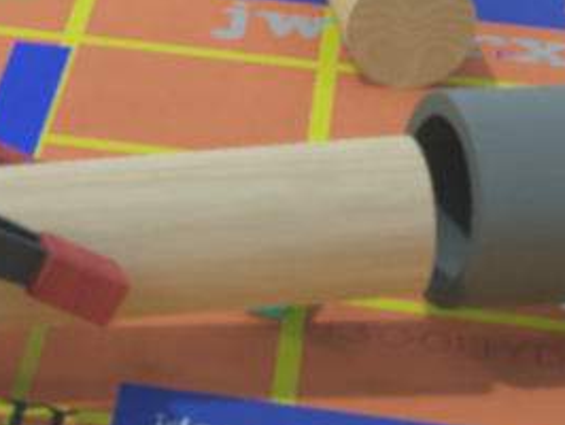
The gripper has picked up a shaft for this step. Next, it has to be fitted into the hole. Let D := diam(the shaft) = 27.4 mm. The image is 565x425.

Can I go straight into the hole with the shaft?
No. Tilt the shaft's rear end 5 deg toward the camera, pivoting on its leading end. Shift the shaft 2.5 mm up in the image and 6.0 mm away from the camera. Then slide it straight in.
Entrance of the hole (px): (437, 200)
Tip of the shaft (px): (410, 215)
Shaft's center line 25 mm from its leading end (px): (265, 227)
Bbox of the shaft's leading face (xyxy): [386, 135, 435, 295]
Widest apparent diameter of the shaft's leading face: 160 px
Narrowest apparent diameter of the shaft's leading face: 48 px
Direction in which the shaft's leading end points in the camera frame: [0.99, -0.08, 0.06]
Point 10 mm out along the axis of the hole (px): (382, 202)
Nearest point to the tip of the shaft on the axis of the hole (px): (396, 201)
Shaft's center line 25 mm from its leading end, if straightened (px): (269, 222)
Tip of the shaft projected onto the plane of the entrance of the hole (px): (451, 214)
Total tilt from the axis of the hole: 5 deg
